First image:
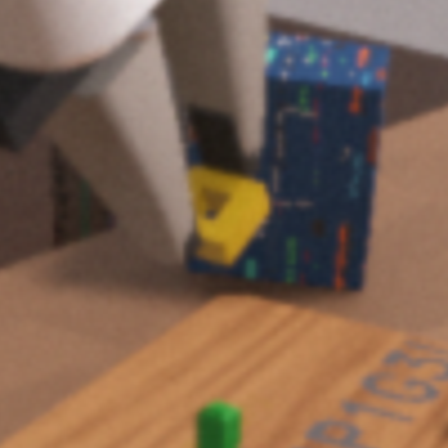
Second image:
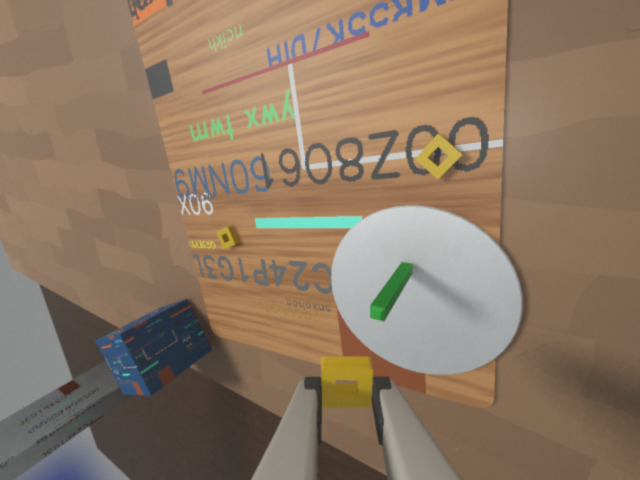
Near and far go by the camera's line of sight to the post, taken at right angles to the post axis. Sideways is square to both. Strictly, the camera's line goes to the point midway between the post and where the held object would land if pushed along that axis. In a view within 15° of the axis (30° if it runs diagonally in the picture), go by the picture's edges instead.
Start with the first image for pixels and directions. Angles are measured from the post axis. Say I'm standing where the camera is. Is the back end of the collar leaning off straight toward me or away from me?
Toward
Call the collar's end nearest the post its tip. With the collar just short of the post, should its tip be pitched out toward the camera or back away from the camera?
Out toward the camera
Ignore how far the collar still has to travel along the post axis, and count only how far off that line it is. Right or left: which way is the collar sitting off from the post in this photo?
left
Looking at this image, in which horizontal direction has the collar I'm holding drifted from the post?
To the left.
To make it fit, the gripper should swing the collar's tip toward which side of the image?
Left
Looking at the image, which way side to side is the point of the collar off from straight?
Right
